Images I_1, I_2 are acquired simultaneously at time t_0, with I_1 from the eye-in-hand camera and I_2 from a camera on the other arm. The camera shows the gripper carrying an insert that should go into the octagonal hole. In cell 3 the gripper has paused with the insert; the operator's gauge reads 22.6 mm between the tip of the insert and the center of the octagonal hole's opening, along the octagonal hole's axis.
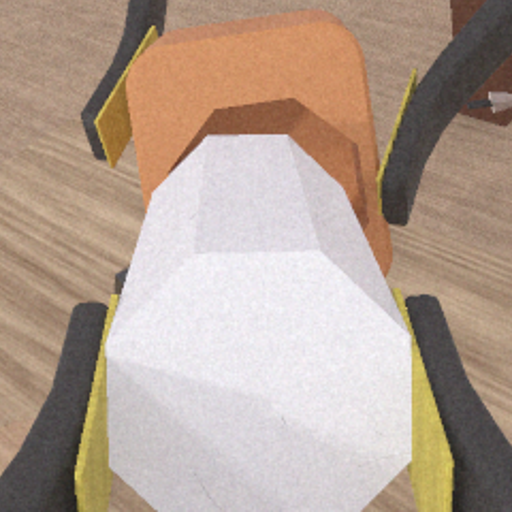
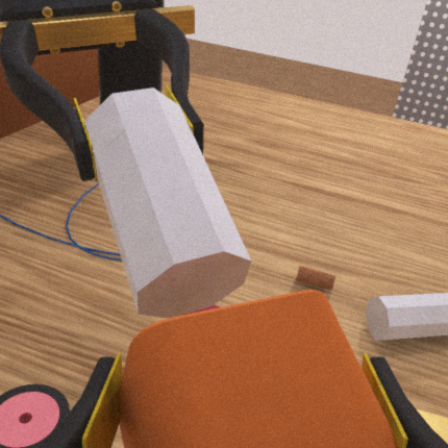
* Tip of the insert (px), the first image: [248, 228]
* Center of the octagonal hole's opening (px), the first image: [268, 197]
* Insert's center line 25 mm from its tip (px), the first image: [251, 272]
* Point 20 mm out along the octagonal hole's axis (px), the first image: [268, 225]
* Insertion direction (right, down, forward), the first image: [0.02, -0.06, 1.00]
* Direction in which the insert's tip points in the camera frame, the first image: [-0.01, -0.06, 1.00]
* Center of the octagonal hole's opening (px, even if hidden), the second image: [205, 361]
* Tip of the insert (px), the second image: [194, 287]
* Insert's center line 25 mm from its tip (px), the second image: [170, 222]
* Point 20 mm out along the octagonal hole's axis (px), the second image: [185, 298]
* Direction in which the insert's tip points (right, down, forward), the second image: [0.36, 0.78, -0.50]
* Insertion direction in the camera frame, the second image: [0.33, 0.79, -0.52]
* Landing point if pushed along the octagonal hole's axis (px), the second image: [218, 357]
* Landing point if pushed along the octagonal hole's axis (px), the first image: [250, 197]

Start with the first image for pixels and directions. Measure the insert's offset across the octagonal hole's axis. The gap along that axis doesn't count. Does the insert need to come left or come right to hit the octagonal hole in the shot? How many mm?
Right, 4 mm

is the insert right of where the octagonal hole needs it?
no

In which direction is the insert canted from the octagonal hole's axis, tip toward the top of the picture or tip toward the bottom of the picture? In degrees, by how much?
0°

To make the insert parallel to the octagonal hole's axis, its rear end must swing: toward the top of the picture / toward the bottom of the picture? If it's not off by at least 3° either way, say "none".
none

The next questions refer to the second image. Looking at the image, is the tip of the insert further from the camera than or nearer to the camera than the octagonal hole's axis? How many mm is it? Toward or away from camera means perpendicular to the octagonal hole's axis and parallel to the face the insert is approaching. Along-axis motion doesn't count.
1 mm further
